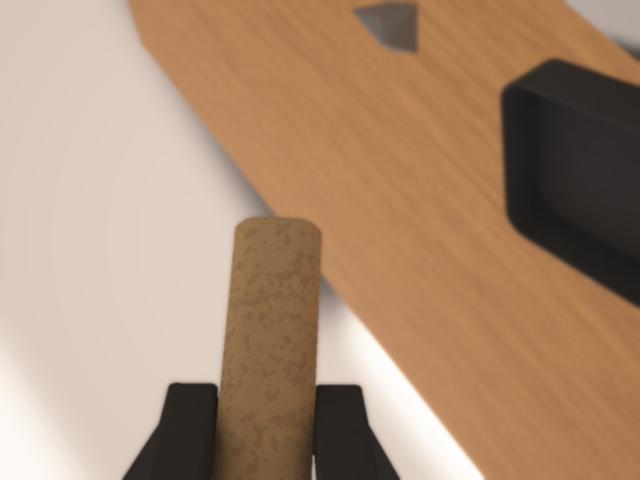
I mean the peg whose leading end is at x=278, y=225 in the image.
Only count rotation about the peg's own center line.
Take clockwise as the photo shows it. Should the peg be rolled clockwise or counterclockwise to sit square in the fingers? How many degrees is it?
clockwise, 4°
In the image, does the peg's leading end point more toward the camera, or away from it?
away
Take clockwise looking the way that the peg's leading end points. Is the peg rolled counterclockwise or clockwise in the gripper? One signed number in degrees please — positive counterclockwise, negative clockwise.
4
